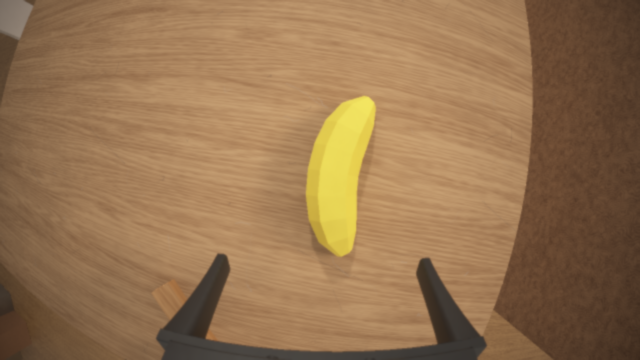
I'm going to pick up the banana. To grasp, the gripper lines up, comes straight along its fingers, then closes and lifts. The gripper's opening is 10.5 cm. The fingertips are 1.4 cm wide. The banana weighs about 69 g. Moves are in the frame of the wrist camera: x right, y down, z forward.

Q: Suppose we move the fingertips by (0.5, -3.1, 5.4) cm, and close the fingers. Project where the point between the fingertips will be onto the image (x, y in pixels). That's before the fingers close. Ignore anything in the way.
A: (329, 202)

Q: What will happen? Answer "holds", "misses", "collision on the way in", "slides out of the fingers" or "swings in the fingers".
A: holds

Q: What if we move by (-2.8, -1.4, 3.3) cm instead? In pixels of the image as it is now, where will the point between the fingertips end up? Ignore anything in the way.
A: (279, 230)

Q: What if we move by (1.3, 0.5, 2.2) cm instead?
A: (344, 264)

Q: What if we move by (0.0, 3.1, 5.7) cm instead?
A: (322, 282)

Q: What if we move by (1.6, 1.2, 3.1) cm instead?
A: (346, 269)

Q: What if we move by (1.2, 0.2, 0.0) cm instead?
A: (345, 271)

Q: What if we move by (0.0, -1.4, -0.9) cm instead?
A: (323, 247)

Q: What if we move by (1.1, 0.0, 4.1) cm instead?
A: (338, 248)
